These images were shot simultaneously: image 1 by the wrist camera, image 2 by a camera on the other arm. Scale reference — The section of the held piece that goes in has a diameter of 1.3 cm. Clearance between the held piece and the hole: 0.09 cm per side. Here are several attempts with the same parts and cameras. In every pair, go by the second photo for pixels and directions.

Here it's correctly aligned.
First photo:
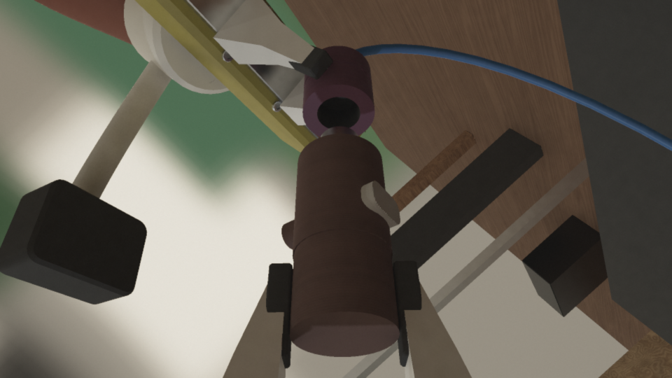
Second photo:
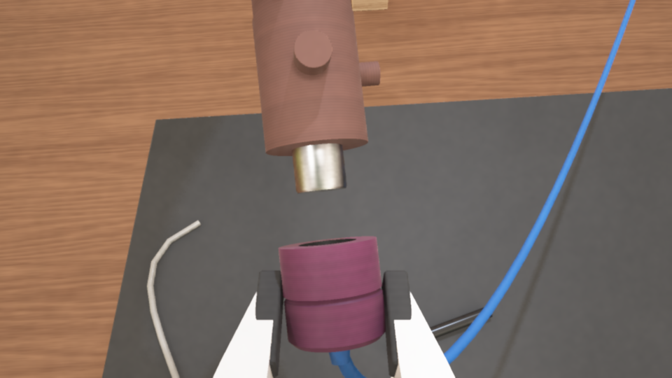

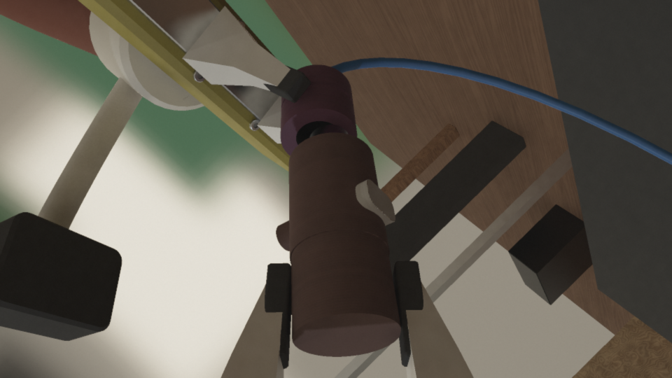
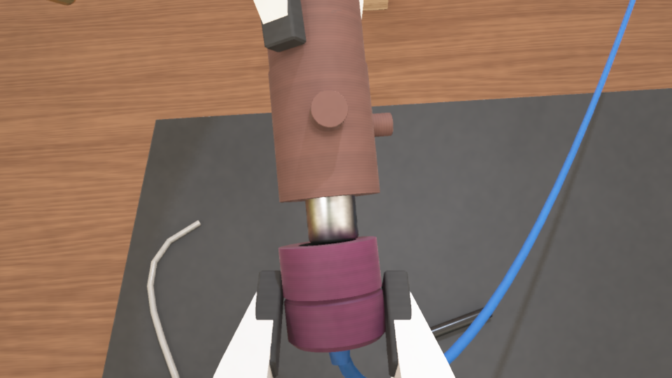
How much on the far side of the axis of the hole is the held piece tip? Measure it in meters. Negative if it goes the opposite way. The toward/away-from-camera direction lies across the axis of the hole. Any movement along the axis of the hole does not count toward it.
0.0028
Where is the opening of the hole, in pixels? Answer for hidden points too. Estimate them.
(327, 242)
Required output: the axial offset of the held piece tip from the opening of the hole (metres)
0.0003

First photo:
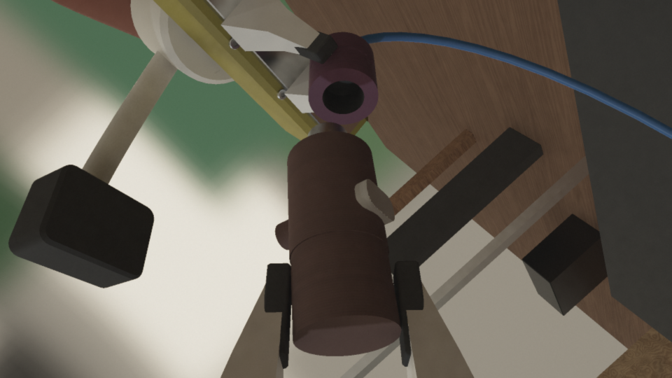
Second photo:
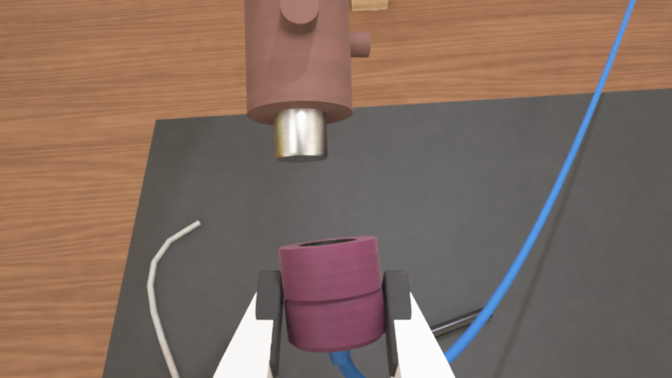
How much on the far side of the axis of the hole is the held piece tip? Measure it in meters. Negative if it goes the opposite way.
-0.0040
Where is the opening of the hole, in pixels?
(327, 242)
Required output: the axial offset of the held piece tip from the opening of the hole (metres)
0.0213

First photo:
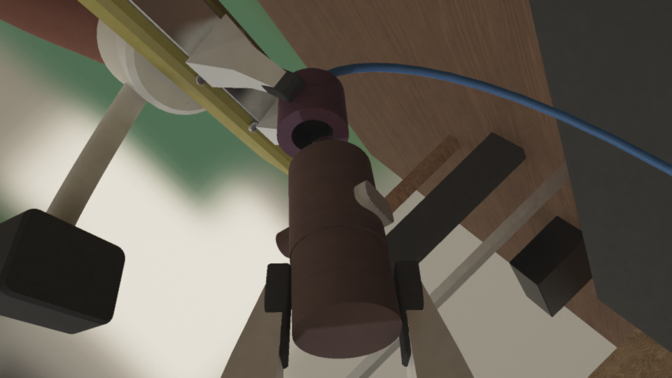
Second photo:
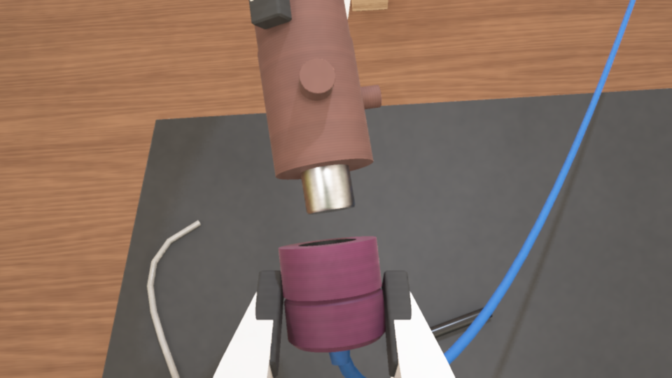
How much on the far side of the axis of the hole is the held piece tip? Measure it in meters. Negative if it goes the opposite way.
0.0043
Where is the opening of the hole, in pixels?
(327, 242)
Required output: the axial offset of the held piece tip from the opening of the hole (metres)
0.0078
